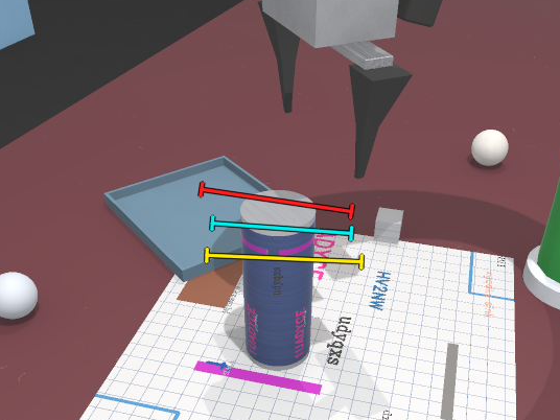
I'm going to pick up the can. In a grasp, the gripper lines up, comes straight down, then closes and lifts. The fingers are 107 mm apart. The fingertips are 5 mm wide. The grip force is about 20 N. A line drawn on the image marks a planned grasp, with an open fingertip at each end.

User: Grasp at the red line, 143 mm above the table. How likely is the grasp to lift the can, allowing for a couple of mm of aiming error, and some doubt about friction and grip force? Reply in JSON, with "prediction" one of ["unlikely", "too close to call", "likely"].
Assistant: {"prediction": "unlikely"}
